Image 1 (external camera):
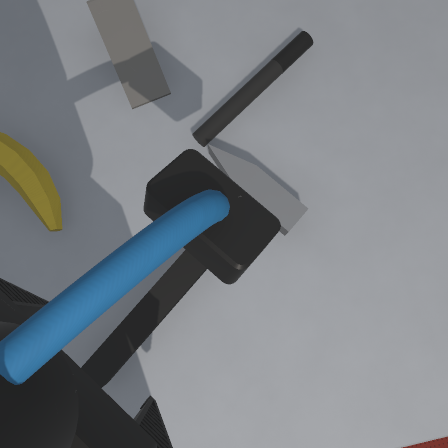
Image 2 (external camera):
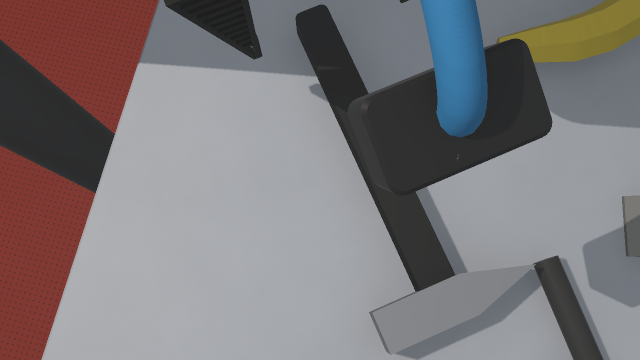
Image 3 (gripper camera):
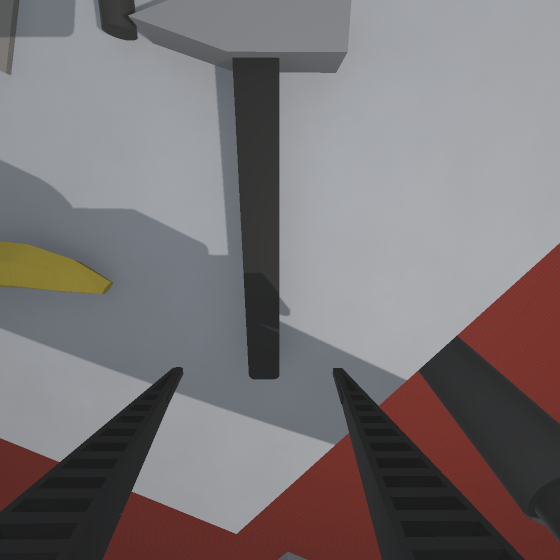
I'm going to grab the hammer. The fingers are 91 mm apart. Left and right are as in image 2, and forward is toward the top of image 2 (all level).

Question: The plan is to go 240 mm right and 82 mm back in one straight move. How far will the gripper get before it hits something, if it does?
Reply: All the way
